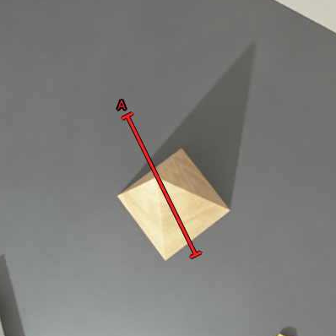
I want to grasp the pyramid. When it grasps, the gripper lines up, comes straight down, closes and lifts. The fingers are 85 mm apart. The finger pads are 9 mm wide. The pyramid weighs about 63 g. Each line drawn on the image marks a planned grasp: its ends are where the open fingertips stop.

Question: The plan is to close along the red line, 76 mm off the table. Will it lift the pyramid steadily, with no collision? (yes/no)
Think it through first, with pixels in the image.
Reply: Open fingertips: [127, 115] and [195, 254]
Way in: clear.
The fingers overlap it by 24 mm from their tips.
Width at the pads: 16 mm
Once gripped, the pads press on it about 15° from head-on.
Weight: about 63 g
Center of mass: [170, 198], 0 mm horizontally from the middle of where it's gripped
The pads can hold that.
Answer: yes
